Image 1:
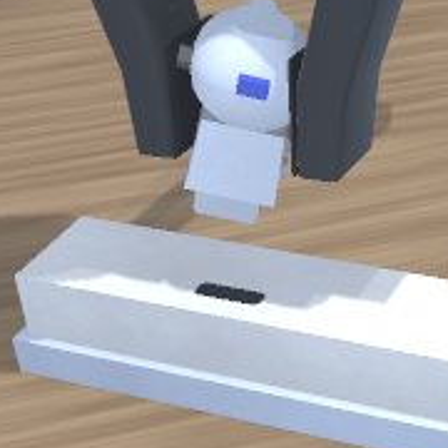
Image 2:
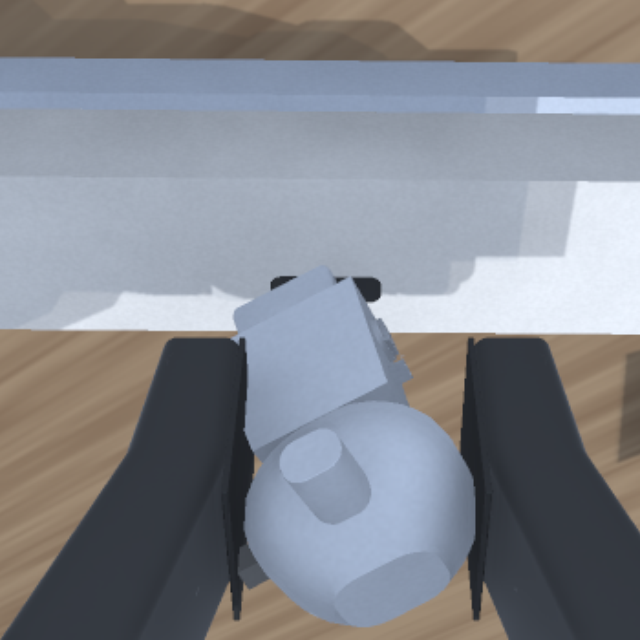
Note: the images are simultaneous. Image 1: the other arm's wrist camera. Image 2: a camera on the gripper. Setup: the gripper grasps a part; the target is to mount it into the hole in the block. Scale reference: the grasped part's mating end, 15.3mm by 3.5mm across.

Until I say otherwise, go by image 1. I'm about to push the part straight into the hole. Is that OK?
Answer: Not yet. Swing the part's rear end 15° left and 9° to the far side, pivoting on its tip. Roll it 22° clockwise, as seen from its rear end. Shift the part 0.9 mm left and 13.5 mm to the near side. Then slide it straight in.
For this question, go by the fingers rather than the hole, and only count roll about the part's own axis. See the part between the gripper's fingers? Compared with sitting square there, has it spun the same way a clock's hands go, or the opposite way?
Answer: It has spun the opposite way to a clock's hands, by 21°.
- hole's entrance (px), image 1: [229, 293]
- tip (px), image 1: [224, 214]
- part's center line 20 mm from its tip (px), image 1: [239, 141]
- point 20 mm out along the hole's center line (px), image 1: [221, 216]
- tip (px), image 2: [282, 293]
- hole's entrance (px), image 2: [325, 289]
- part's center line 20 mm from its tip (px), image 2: [322, 399]
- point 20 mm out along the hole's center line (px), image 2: [323, 387]
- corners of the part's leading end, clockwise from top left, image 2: [232, 310], [323, 263], [332, 277], [241, 323]
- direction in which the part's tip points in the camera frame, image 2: [-0.30, -0.61, 0.73]
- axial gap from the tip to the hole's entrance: 13.5 mm
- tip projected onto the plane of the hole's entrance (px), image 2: [286, 231]
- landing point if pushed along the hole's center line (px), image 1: [230, 264]
